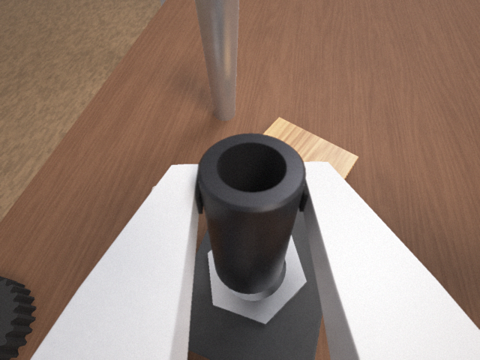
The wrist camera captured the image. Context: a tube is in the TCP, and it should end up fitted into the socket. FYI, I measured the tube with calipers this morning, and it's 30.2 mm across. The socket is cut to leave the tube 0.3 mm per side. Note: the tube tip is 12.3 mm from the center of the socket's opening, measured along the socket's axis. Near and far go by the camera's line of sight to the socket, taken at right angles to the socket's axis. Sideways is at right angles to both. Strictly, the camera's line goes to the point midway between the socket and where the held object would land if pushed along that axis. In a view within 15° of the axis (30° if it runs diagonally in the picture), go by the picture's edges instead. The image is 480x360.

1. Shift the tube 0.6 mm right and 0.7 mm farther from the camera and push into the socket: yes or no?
No. Swing the tube's tail end 12.2° left, pivoting on its tip. Then make that move, and push it straight in.
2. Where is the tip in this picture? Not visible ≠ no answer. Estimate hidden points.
(248,258)
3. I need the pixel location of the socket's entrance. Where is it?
(253,266)
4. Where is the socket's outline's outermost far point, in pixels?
(240,240)
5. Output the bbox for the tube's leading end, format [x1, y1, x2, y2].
[214, 229, 282, 294]
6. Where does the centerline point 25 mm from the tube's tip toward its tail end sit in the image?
(249,229)
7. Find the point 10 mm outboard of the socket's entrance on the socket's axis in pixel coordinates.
(249,258)
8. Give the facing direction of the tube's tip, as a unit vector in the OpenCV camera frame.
[0.01, 0.67, 0.75]
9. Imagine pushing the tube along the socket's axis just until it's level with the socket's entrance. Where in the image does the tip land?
(253,268)
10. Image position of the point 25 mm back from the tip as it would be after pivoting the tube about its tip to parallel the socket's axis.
(236,234)
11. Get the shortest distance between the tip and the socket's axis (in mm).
1.0
